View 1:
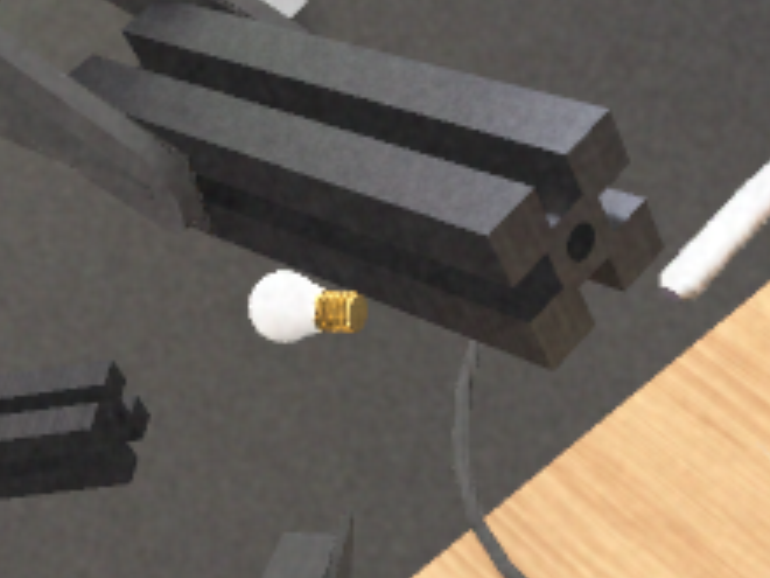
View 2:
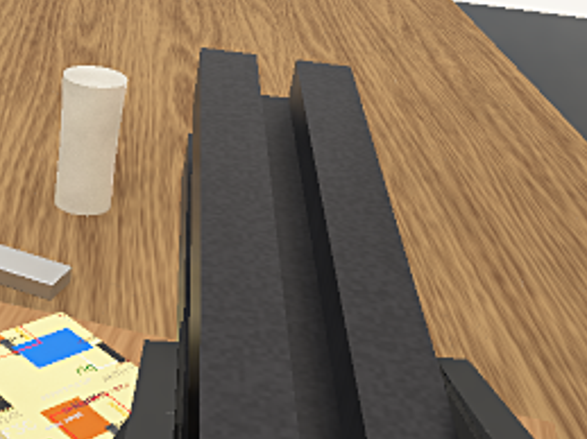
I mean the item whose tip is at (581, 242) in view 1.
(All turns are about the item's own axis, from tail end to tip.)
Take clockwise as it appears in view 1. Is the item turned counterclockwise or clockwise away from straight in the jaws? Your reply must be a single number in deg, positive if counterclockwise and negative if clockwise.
4
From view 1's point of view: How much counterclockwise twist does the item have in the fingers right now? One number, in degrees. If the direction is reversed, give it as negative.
4
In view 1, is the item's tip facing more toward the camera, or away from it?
toward
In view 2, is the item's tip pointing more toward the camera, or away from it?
away
